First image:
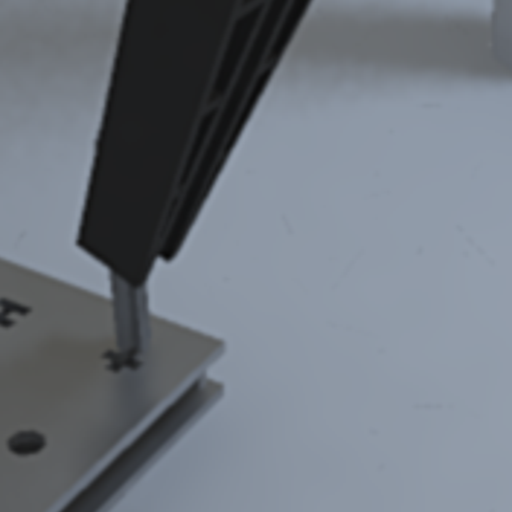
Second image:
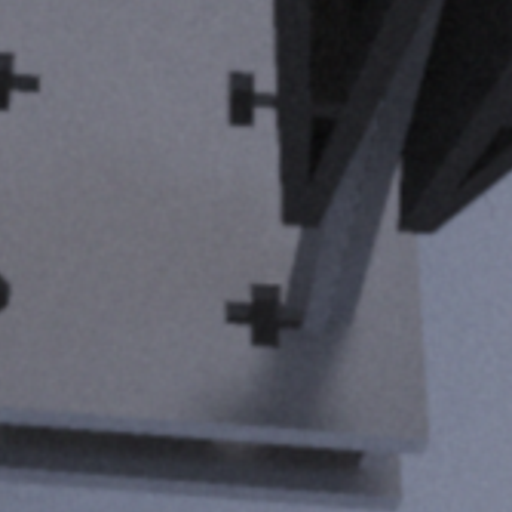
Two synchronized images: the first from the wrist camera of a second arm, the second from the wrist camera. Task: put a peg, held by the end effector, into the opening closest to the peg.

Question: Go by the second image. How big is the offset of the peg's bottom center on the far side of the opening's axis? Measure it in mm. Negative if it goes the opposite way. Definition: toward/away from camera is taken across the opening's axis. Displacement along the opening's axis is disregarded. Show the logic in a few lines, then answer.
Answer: The second image: bottom at (319, 308), opening at (266, 314)
The first image: bottom at (134, 342), opening at (122, 359)
Let g be the gap along the axis, d the offset away from the second image's camera, and s the offset to the right in the second image
s ≈ 5.5 mm
In the second image it looks 1.9 mm out along the axis: 0.63 g + 0.78 d - 0.02 s = 1.9
In the first image it looks 2.7 mm across the axis (right is positive): -0.64 d + 0.77 s = 2.7
Solving: g = 0.2 mm, d = 2.4 mm
Answer: 2.4

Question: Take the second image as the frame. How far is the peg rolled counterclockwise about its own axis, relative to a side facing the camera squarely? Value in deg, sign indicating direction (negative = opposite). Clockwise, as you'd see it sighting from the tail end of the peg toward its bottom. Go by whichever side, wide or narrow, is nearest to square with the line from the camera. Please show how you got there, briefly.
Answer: Across its bottom, its midline runs from (285, 299) to (354, 318)
Square to the camera, that would run from (285, 301) to (354, 316)
So it's rolled about 3° clockwise
Answer: -3

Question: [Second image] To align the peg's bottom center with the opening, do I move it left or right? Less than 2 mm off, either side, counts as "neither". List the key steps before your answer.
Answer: Bottom at (319, 308), opening at (266, 314)
Gap along the axis ≈ 0.3 mm
Pushed straight in, it lands at (319, 310)
Its miss has a component of 50.1 px right
Scale that way ≈ 9.08 px/mm
Offset = 50.1 / 9.08 = 5.5 mm
Answer: left

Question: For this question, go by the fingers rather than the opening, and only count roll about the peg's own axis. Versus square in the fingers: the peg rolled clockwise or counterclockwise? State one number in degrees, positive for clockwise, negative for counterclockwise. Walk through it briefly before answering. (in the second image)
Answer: Across its bottom, its midline runs from (285, 299) to (354, 318)
Square in the fingers, that would run from (284, 306) to (355, 311)
So it's rolled about 16° clockwise
Answer: 16

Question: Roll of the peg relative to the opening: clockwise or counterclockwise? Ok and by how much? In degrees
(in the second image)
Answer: 16° clockwise
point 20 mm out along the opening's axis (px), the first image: (119, 281)
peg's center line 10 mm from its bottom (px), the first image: (130, 304)
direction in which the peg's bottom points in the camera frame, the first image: [0.04, 0.82, 0.58]
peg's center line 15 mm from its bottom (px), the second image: (344, 212)
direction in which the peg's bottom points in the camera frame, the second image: [0.00, 0.53, 0.85]
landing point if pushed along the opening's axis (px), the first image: (134, 344)

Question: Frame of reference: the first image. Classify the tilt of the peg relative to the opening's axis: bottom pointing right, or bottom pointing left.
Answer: right
